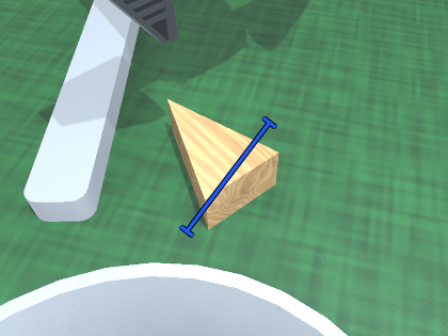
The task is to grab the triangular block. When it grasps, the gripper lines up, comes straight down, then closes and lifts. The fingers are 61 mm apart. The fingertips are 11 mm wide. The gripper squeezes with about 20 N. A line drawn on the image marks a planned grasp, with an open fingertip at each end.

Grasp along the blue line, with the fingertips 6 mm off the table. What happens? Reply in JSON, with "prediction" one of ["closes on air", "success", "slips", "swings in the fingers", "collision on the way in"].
{"prediction": "success"}
